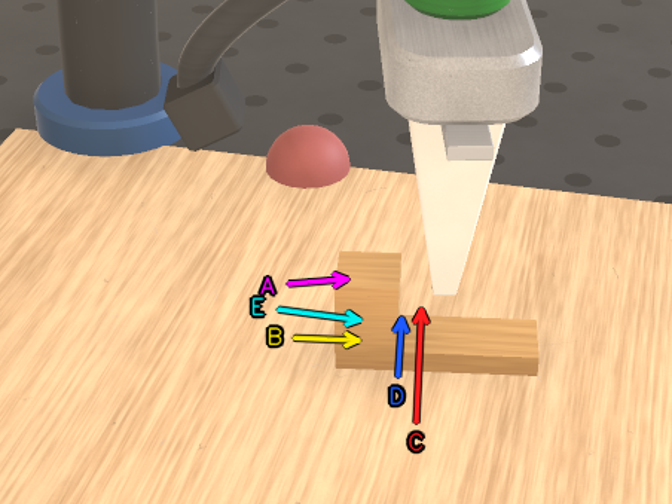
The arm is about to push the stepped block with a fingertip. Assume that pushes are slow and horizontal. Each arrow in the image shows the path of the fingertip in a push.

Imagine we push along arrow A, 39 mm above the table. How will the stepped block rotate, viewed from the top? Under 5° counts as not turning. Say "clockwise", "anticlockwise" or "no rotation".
no rotation
